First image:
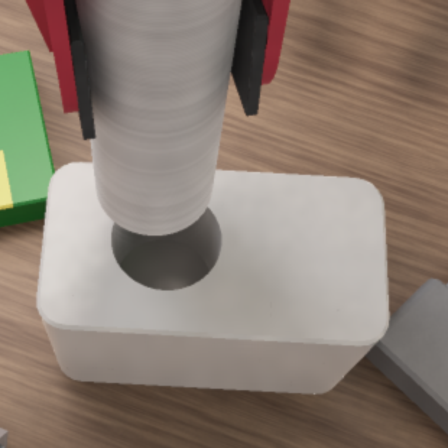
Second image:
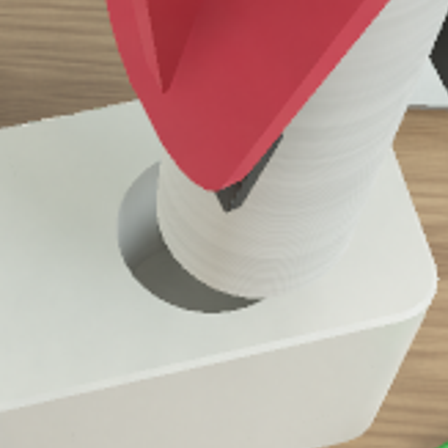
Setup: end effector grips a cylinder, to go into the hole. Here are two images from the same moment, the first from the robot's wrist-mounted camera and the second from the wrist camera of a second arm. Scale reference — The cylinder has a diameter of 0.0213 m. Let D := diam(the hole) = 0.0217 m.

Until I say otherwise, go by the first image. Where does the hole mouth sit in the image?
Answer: [166, 238]

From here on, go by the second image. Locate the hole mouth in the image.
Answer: [209, 228]

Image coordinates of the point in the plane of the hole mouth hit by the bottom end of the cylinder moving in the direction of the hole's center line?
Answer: [244, 259]

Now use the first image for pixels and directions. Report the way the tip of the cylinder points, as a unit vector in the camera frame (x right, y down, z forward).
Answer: [-0.02, 0.36, 0.93]

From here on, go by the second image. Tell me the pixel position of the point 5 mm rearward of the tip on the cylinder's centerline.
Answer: [259, 192]

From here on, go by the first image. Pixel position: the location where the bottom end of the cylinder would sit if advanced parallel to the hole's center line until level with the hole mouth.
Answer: [153, 215]

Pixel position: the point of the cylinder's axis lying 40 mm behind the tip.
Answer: [157, 25]

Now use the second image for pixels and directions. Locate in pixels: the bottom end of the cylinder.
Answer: [253, 214]

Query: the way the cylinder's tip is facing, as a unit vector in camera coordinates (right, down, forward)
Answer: [-0.01, 0.28, 0.96]

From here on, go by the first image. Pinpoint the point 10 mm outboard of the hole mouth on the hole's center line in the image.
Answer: [168, 214]

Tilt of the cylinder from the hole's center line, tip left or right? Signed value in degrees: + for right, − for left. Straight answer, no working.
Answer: 0

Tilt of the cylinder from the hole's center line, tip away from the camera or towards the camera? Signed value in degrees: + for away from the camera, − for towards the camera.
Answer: -4

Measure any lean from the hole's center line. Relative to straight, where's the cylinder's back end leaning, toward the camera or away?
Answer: It's leaning away from the camera.

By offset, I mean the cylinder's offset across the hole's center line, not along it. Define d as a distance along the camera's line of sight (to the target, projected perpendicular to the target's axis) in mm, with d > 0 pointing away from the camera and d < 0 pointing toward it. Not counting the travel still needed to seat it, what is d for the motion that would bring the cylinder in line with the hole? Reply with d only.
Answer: -4.9

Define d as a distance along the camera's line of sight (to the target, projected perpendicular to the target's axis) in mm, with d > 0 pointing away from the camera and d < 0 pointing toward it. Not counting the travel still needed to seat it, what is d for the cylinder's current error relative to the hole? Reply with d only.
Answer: 4.9

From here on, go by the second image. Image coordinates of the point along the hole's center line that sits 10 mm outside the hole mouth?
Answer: [216, 182]

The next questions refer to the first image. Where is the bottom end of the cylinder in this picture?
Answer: [154, 190]

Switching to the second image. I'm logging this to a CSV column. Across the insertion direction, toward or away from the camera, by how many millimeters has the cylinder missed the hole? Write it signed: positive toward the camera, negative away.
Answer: 3.3

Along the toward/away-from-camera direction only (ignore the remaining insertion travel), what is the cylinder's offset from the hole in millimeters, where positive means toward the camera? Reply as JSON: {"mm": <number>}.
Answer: {"mm": 3.3}
